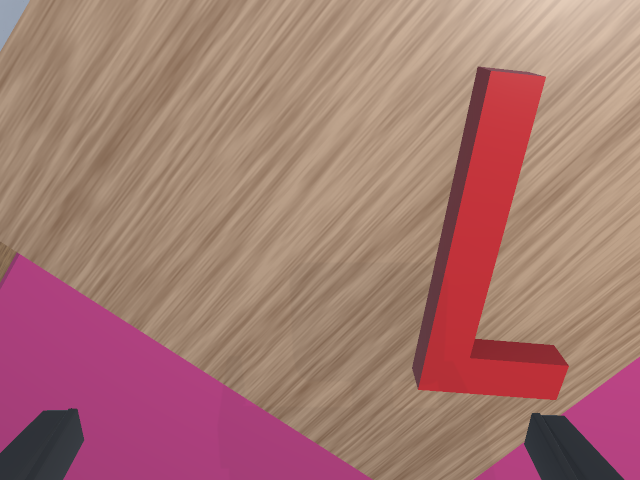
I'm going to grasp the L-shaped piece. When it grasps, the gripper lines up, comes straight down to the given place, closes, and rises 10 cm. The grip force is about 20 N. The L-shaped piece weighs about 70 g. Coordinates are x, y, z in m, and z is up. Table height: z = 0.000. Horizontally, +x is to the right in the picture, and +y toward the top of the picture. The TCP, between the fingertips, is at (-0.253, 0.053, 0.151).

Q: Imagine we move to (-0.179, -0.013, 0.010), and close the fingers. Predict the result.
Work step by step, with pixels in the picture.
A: Open fingertips: (381, 314) and (544, 316)
Their height above the table: 0.010 m
Way in: clear.
The fingers overlap it by 0.007 m from their tips.
Width at the pads: 0.021 m
Once gripped, the pads press on it head-on.
Weight: about 70 g
Center of mass: (478, 279), 0.021 m horizontally from the middle of where it's gripped
The pads can hold that.
Answer: It's held firmly, and lifts cleanly.

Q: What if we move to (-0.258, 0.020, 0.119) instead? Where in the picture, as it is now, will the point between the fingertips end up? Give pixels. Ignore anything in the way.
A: (291, 434)

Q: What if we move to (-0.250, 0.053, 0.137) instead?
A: (322, 374)

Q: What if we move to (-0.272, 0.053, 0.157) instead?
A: (194, 453)
